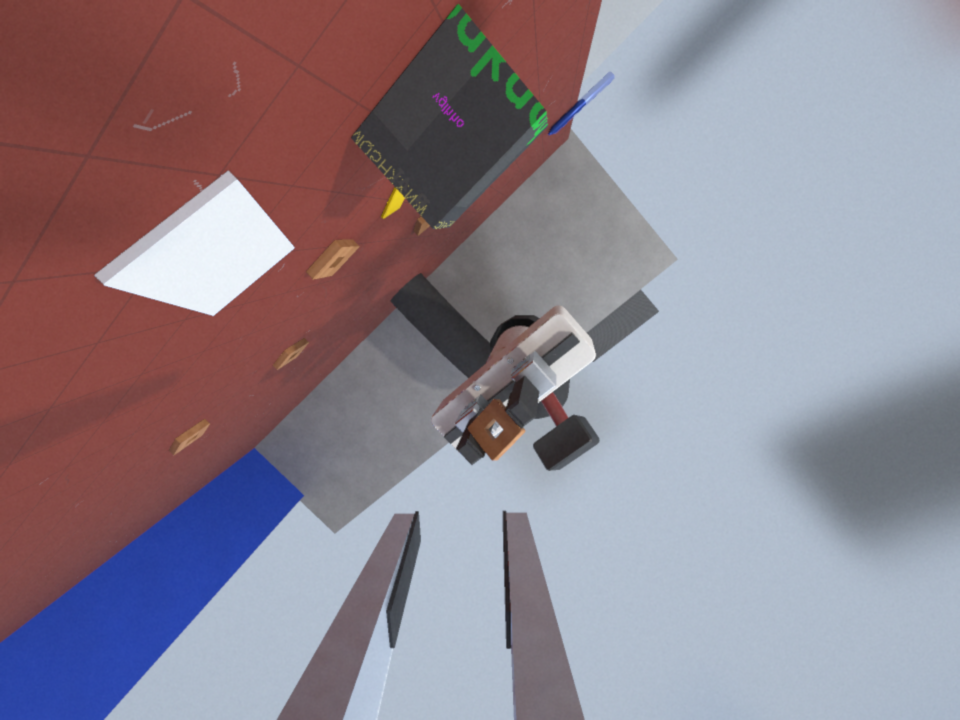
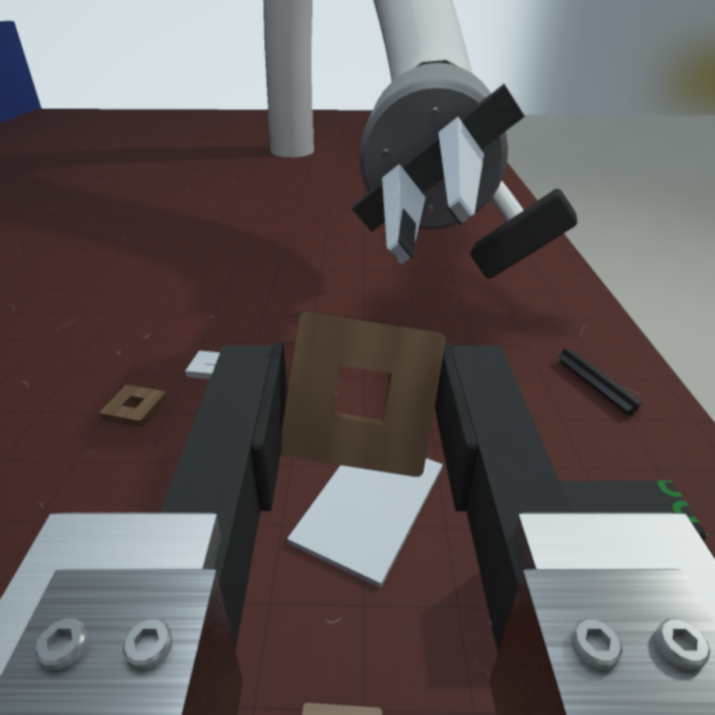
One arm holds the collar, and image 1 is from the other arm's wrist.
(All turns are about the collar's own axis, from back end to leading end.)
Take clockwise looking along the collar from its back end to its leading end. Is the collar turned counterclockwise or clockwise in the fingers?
clockwise
